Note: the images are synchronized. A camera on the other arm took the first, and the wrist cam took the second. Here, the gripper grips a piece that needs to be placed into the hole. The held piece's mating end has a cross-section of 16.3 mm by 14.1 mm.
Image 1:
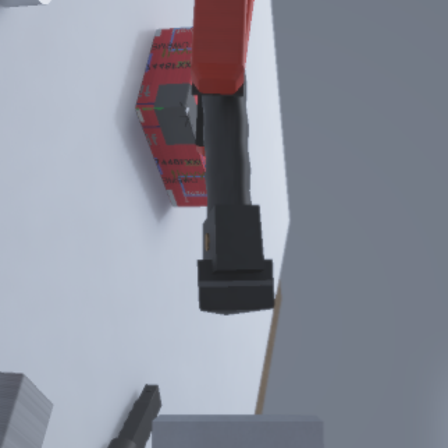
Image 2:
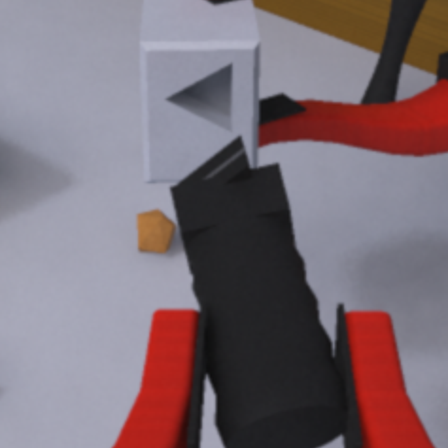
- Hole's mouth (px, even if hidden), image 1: [256, 416]
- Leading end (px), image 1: [233, 312]
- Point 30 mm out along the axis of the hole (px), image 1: [256, 278]
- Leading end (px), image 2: [222, 173]
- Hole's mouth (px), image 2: [209, 98]
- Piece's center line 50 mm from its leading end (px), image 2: [271, 365]
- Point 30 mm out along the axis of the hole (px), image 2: [214, 172]
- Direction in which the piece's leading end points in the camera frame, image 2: [-0.19, -0.43, 0.88]
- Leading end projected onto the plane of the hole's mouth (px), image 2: [218, 119]
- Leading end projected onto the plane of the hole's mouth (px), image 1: [233, 415]
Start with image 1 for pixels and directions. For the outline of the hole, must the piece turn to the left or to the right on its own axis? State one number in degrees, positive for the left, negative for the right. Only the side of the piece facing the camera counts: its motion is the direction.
10
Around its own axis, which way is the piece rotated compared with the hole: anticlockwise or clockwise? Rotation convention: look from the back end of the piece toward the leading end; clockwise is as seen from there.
Anticlockwise
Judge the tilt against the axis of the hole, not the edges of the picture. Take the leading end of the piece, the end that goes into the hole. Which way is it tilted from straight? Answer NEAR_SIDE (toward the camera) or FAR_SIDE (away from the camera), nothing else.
FAR_SIDE
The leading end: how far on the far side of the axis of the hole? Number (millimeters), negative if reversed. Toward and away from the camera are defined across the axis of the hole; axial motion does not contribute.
-2
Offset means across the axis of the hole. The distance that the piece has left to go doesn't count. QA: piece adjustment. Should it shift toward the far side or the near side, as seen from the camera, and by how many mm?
Far side, 2 mm
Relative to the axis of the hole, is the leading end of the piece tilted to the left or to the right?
Right
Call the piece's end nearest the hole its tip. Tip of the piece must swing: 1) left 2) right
1
